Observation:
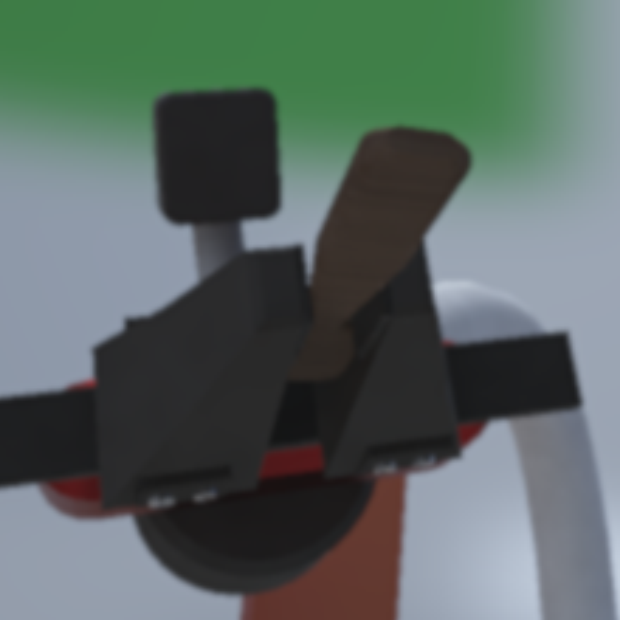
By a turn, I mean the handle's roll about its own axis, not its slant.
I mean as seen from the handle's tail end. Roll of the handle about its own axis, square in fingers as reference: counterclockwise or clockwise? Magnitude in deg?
12.1 degrees counterclockwise
